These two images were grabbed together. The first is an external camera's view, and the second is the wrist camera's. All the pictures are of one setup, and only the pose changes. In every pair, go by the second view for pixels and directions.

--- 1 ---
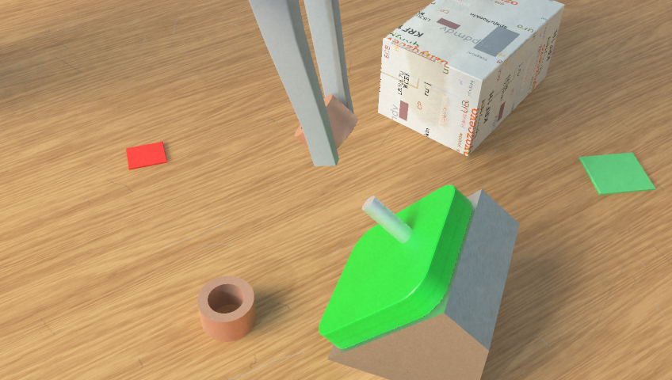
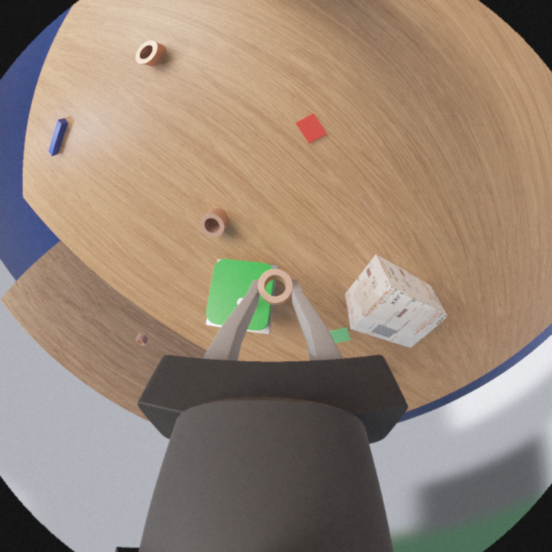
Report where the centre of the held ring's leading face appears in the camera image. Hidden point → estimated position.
(275, 289)

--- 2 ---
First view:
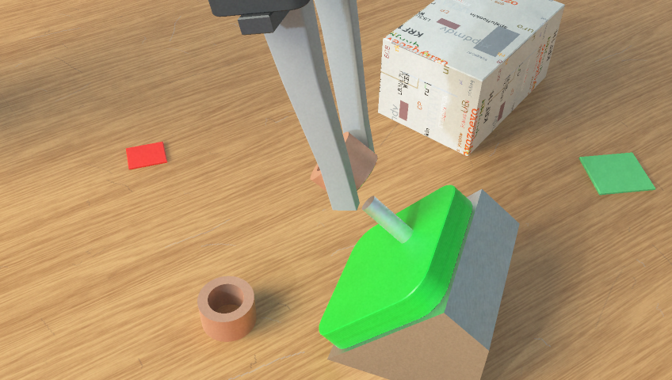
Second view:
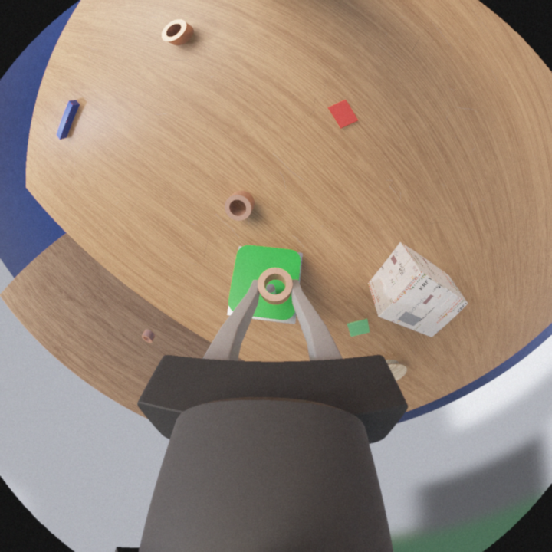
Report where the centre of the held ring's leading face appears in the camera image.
(275, 289)

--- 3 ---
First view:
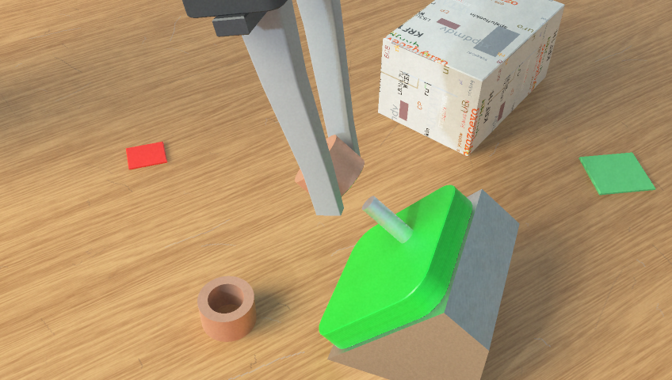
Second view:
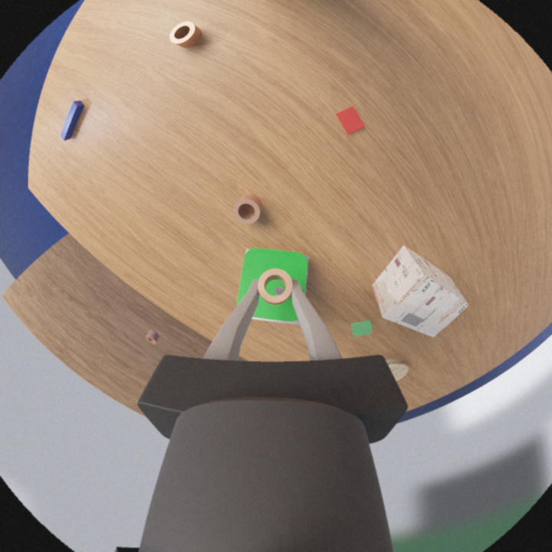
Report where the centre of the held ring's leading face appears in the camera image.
(275, 289)

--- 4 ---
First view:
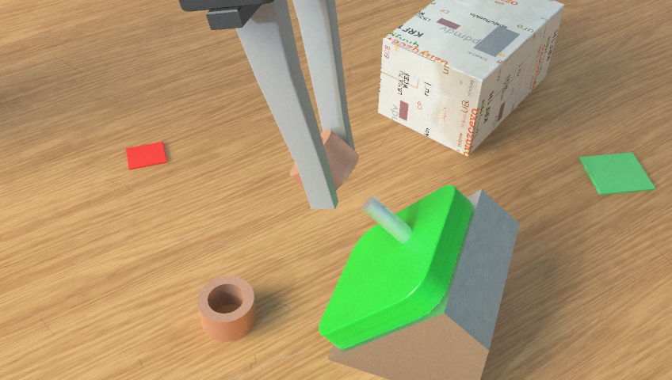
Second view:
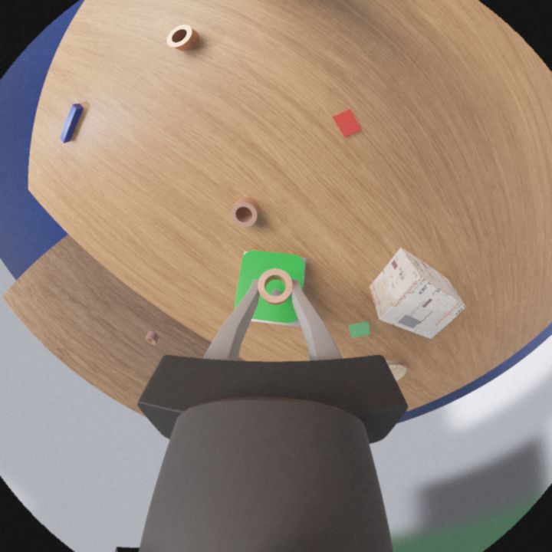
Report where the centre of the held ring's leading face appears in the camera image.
(275, 289)

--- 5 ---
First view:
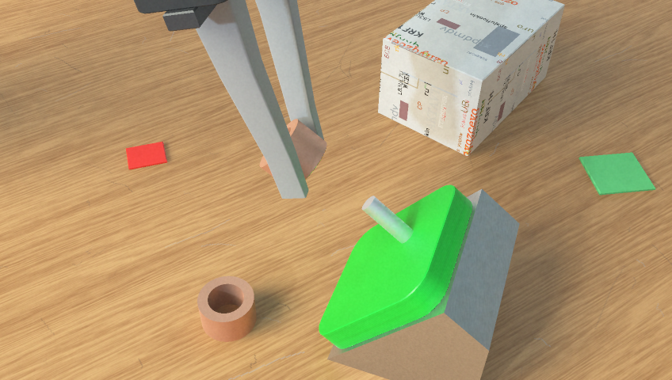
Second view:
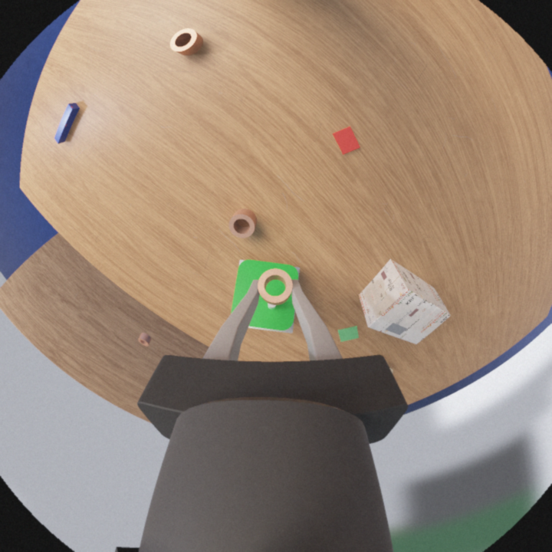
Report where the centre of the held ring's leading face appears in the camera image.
(275, 289)
